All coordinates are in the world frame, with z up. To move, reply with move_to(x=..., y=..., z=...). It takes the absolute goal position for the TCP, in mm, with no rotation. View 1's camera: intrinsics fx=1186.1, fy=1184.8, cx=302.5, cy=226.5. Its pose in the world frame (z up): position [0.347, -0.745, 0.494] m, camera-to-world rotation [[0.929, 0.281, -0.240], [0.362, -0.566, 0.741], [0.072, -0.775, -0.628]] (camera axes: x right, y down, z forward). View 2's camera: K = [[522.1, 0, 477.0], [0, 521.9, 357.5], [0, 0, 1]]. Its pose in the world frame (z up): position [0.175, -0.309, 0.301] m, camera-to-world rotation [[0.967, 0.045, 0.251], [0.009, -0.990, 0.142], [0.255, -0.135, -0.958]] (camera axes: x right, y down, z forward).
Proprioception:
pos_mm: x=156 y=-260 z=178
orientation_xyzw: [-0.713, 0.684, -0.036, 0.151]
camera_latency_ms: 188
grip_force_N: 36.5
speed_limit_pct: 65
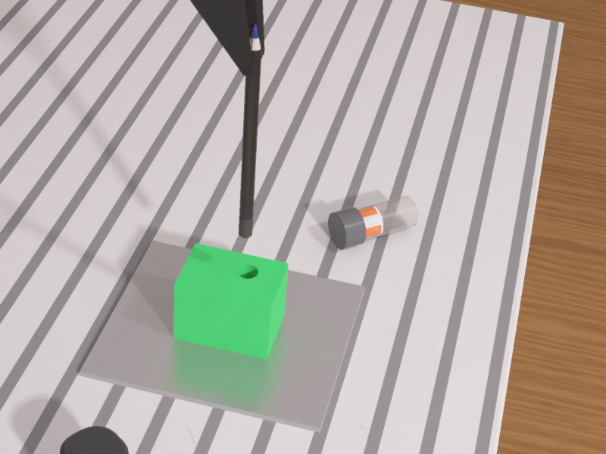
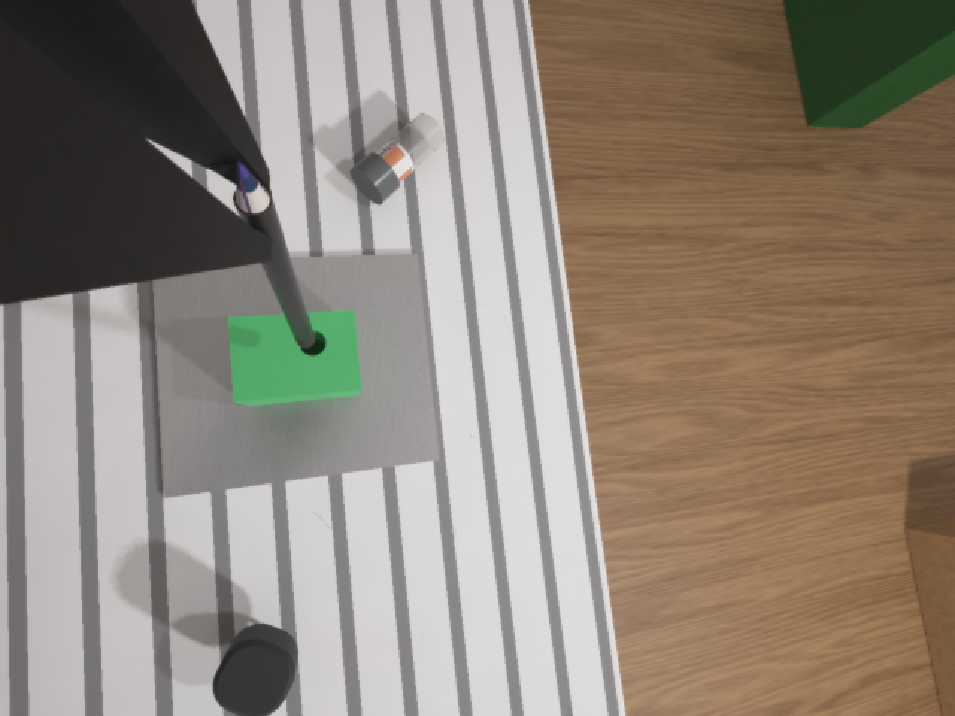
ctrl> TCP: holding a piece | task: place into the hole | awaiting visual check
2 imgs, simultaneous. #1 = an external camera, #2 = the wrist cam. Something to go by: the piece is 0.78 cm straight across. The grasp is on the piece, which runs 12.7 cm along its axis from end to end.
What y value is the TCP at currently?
-260

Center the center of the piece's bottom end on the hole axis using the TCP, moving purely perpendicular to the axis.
move_to(x=157, y=-257, z=178)
